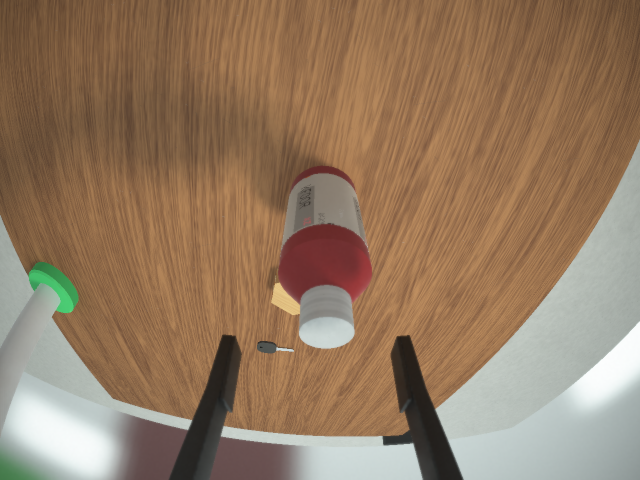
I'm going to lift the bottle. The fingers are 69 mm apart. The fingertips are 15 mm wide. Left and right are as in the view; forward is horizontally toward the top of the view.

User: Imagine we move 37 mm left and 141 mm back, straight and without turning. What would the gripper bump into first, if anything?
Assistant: Nothing
